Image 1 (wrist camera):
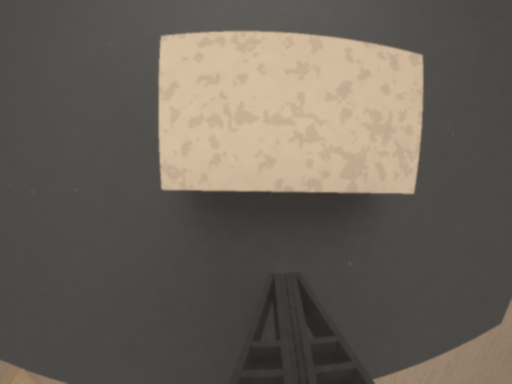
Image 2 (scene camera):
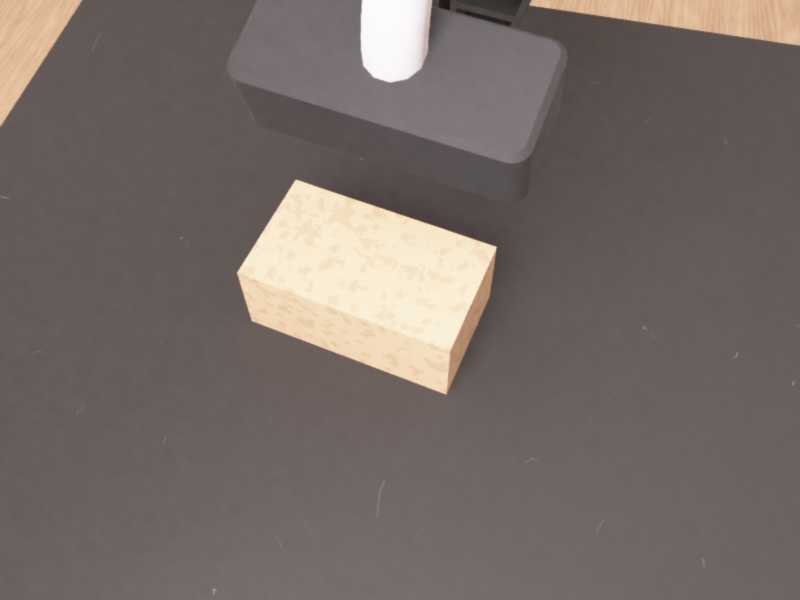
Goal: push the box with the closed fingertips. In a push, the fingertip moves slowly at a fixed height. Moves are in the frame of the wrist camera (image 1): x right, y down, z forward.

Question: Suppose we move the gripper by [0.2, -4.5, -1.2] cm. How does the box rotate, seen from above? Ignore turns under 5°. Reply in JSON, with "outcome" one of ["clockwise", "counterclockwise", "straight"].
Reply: {"outcome": "straight"}

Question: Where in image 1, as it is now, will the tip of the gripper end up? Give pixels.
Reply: [295, 146]
